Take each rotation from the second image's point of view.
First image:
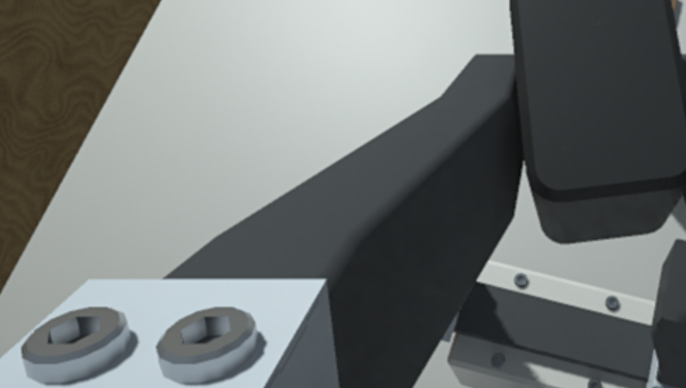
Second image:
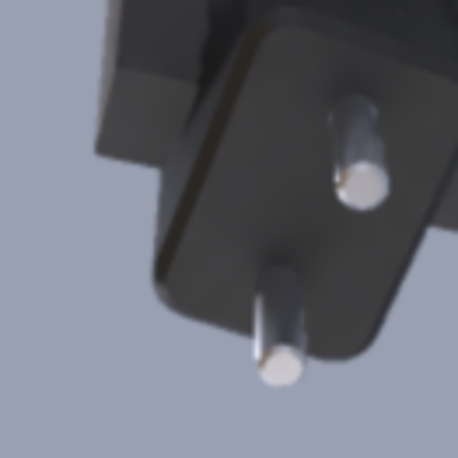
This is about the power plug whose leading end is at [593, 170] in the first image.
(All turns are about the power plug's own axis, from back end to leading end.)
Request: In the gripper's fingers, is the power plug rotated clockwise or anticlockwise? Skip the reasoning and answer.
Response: Clockwise
